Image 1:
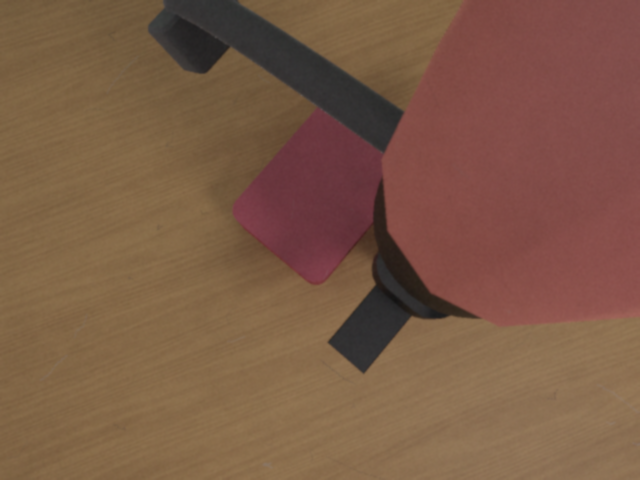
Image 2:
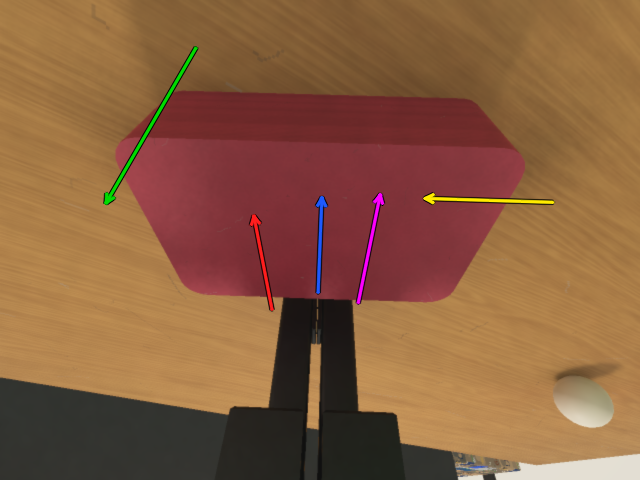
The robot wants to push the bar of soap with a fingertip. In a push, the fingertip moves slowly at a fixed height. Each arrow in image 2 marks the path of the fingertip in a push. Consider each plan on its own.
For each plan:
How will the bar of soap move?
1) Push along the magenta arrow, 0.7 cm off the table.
It slides, and turns counterclockwise by about 15° (seen from above).
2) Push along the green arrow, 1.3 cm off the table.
It slides, and turns counterclockwise by about 30° (seen from above).
